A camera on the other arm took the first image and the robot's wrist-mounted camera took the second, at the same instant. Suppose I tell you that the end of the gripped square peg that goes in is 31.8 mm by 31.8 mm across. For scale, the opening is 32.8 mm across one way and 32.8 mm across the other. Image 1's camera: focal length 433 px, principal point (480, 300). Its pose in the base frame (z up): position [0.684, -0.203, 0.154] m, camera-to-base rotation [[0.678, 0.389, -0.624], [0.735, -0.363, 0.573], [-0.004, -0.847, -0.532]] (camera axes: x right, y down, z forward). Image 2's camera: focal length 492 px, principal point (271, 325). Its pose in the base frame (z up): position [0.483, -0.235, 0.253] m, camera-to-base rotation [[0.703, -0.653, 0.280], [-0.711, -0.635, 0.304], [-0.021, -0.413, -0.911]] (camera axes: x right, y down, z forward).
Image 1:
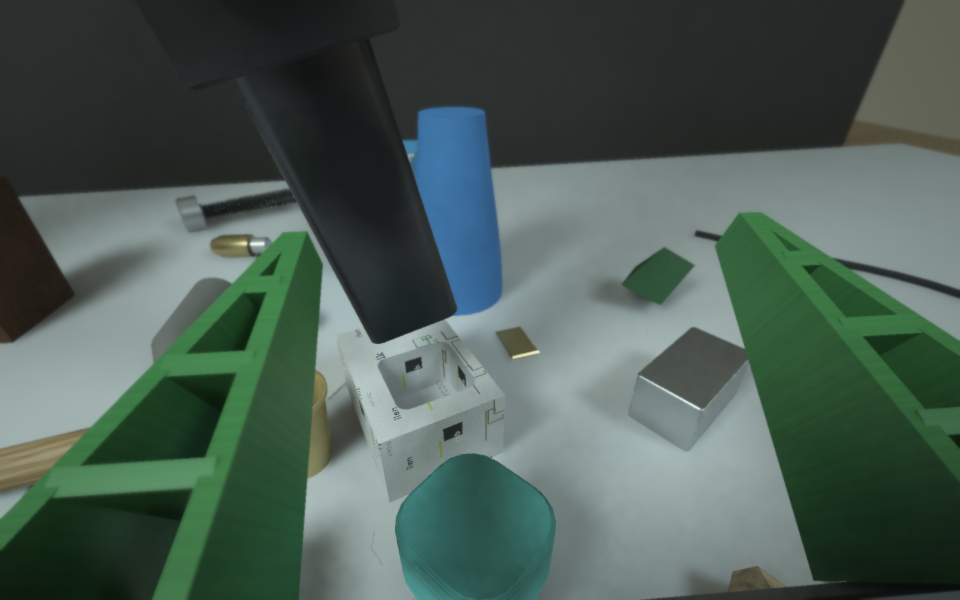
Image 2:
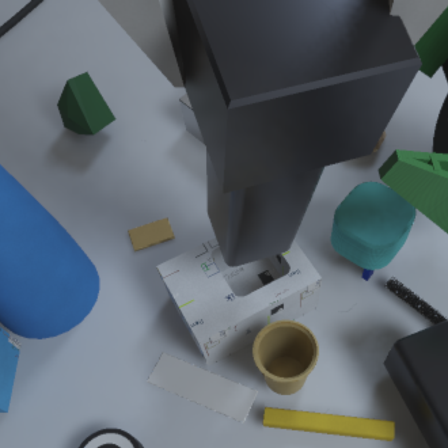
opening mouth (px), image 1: (425, 372)
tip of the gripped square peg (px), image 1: (408, 305)
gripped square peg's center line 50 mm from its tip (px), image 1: (355, 180)
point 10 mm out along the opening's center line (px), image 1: (423, 353)
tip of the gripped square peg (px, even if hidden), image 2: (249, 228)
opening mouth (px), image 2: (250, 261)
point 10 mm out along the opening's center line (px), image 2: (249, 251)
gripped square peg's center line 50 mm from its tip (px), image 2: (259, 171)
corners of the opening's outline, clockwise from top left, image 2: (208, 252), (262, 225), (293, 271), (237, 299)
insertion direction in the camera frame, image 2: [0.02, 0.41, 0.91]
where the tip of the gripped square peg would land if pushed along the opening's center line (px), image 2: (253, 267)
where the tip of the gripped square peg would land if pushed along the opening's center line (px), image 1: (416, 374)

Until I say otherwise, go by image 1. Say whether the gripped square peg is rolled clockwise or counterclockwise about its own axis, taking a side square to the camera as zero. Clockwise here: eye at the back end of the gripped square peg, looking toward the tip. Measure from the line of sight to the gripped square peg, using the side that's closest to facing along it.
clockwise

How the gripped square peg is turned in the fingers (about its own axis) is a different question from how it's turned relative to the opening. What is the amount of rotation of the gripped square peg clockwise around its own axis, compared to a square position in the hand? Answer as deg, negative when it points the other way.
-20

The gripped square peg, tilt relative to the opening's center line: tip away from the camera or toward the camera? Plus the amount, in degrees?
away, 5°

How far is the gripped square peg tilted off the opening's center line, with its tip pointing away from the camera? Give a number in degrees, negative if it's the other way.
5

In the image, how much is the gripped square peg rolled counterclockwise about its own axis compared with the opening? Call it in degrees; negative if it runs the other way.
-10

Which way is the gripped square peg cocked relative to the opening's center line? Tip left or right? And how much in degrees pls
right, 13°

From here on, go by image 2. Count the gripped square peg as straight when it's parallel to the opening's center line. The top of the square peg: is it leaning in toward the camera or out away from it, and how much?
In toward the camera, 12 degrees

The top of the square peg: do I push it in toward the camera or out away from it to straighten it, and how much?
Out away from the camera, 12 degrees
